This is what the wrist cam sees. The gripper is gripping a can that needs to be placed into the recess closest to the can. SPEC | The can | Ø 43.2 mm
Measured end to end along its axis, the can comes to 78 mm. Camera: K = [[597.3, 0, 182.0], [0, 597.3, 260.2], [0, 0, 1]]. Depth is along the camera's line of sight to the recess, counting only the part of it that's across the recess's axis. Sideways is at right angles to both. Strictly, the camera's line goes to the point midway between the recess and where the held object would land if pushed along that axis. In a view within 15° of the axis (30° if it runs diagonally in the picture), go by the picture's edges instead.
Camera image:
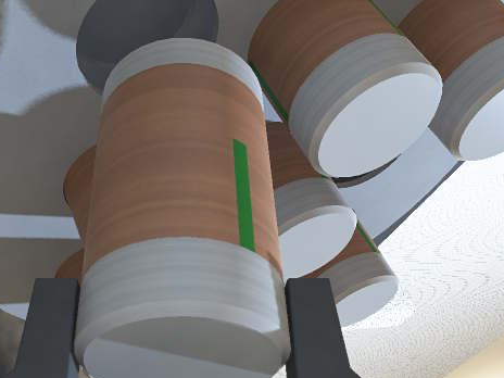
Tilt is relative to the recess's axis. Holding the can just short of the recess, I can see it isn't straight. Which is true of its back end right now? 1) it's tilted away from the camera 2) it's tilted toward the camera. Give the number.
2
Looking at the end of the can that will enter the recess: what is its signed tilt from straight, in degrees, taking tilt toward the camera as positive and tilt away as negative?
-9°
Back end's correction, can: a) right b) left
a
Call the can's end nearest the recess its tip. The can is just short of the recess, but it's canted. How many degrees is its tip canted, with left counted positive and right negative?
-19°
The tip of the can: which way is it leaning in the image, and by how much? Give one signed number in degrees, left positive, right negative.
-19°
